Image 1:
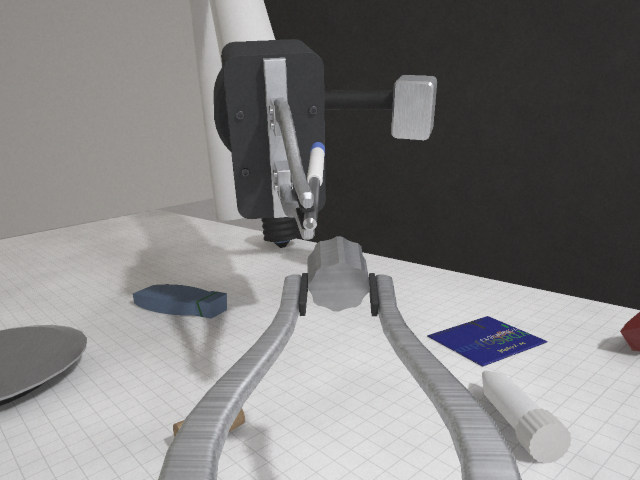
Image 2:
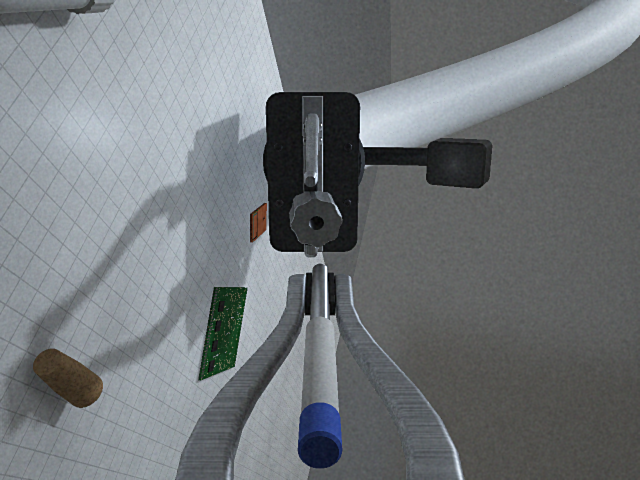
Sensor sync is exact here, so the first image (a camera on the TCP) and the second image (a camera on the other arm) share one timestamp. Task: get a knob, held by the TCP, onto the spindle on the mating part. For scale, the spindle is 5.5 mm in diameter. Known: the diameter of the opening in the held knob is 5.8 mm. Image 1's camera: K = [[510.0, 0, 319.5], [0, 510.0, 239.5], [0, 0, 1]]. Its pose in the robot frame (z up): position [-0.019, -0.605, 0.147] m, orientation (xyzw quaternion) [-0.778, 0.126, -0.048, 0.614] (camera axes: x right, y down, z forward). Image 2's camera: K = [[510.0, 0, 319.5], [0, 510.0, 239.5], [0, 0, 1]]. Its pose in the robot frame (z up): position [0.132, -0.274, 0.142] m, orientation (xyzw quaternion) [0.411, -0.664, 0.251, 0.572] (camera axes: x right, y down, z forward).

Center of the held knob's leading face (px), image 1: [336, 260]
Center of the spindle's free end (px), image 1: [309, 225]
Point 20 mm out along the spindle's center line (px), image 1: [307, 250]
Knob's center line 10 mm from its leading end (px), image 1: [338, 277]
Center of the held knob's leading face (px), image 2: [316, 223]
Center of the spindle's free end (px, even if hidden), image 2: [319, 269]
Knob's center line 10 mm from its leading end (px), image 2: [314, 215]
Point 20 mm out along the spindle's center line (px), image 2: [319, 252]
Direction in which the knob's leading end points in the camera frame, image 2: [0.09, 0.33, -0.94]
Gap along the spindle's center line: 24.6 mm
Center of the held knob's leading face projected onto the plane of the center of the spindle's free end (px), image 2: [316, 240]
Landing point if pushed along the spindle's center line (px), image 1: [336, 228]

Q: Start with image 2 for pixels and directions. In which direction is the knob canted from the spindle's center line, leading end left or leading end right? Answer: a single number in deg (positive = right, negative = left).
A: +5

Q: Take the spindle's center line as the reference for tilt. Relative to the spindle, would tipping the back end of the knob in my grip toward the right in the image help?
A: Yes

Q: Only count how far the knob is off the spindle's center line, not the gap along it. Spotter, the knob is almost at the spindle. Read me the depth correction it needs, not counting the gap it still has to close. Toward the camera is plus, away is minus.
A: -10.7 mm

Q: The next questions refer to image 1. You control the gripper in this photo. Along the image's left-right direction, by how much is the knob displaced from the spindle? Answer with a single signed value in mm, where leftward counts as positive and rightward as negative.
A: -10.7 mm

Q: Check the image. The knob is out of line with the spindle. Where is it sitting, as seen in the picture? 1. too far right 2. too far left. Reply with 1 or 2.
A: 1
